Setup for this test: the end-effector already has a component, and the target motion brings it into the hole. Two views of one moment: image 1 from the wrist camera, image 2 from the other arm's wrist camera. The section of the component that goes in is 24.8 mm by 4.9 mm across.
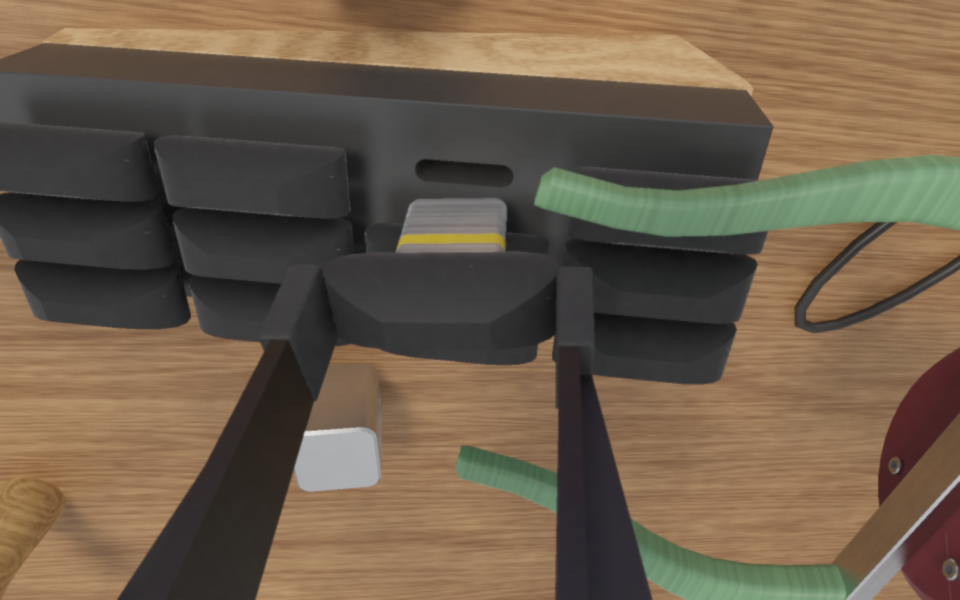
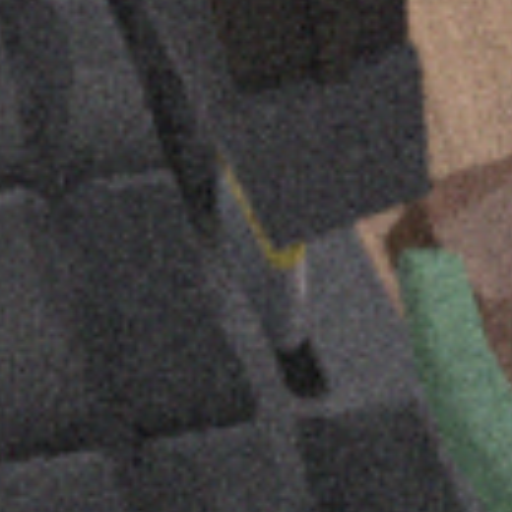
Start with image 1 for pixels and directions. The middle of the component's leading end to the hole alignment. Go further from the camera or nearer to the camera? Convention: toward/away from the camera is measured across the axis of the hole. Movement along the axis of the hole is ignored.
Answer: nearer

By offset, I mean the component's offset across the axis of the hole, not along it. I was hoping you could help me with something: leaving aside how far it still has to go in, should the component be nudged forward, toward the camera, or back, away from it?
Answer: forward

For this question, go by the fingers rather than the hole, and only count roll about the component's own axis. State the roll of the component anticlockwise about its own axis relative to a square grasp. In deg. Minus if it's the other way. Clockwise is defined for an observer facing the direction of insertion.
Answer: -1

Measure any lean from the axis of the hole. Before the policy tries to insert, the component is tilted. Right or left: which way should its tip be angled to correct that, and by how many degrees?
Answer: Right, 4 degrees

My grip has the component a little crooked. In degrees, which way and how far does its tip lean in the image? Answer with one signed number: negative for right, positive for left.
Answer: 4°

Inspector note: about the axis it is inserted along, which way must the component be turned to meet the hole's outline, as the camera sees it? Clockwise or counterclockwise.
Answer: clockwise

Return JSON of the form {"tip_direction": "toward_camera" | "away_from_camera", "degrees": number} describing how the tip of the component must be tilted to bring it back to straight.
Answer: {"tip_direction": "away_from_camera", "degrees": 3}

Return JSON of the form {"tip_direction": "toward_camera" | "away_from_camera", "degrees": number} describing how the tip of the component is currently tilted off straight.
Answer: {"tip_direction": "toward_camera", "degrees": 3}

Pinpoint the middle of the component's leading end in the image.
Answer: [457, 206]

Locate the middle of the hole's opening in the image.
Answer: [463, 173]

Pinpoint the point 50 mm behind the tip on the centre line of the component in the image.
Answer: [436, 335]

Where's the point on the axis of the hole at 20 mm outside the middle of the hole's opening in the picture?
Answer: [452, 206]

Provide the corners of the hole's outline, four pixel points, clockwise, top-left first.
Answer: [415, 158], [513, 165], [512, 188], [415, 180]

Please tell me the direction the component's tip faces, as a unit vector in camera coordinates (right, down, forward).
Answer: [0.06, -0.61, 0.79]

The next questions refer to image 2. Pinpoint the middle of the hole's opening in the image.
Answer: [288, 337]

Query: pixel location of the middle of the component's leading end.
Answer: [260, 291]

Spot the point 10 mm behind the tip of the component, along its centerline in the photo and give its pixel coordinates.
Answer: [260, 241]

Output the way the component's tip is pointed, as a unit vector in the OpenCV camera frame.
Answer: [0.09, 0.71, 0.70]

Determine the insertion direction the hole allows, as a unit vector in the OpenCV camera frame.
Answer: [0.04, 0.75, 0.66]

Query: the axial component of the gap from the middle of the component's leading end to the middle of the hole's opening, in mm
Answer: 10 mm

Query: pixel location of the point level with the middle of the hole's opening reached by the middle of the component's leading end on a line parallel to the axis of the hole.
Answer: [258, 342]

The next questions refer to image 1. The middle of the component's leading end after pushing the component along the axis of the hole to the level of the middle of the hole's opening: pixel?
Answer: [463, 189]

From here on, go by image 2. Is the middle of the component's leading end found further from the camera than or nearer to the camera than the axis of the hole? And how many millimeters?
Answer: nearer, 1 mm

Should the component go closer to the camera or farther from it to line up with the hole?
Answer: Farther
